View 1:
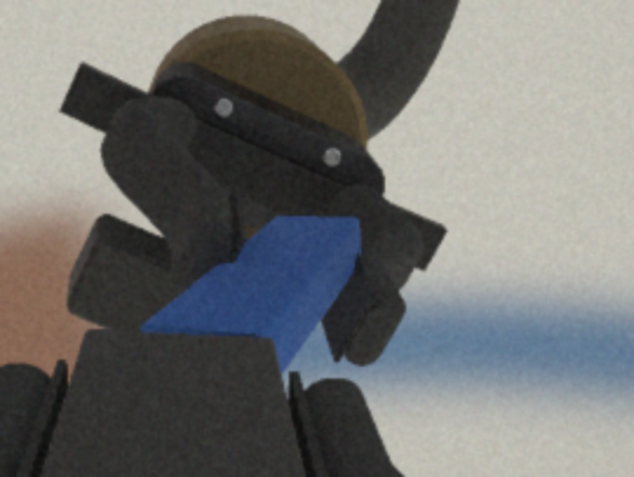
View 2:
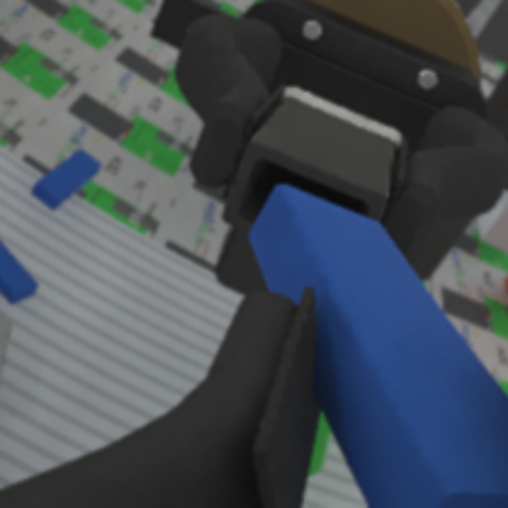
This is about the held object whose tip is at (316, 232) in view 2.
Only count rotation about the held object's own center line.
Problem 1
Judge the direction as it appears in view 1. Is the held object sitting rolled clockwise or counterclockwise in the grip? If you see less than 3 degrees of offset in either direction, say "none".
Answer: counterclockwise
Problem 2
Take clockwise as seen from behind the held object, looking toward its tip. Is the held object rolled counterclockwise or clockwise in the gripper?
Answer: clockwise
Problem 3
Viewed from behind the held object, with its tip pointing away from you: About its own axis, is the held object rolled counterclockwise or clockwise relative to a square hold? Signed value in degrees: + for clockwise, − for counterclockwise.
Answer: +33
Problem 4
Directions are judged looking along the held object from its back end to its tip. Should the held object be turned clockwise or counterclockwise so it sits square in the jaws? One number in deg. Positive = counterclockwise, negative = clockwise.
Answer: +33
